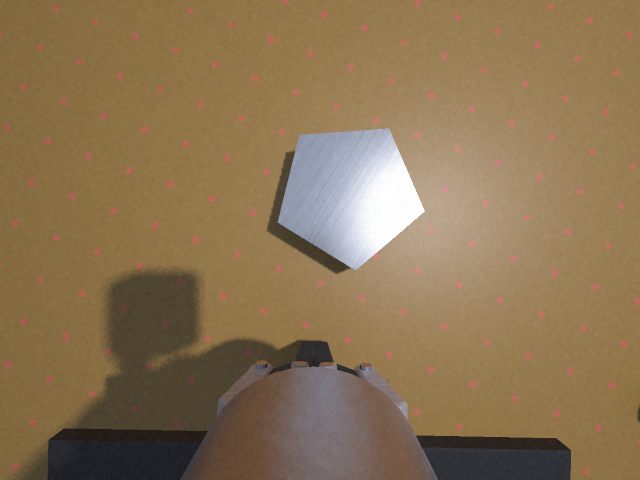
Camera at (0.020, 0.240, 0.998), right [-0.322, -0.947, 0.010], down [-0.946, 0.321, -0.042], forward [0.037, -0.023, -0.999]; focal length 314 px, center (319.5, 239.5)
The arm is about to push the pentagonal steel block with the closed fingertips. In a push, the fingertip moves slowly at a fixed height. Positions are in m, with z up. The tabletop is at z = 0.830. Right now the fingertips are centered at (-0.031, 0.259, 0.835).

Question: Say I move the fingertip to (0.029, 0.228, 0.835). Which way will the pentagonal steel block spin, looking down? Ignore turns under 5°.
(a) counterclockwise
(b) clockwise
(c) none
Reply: c

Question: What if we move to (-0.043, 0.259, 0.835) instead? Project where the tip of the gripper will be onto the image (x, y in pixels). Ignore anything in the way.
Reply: (321, 383)

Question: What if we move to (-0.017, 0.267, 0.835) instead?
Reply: (289, 340)

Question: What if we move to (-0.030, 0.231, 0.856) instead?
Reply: (372, 354)

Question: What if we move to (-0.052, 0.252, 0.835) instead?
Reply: (339, 397)
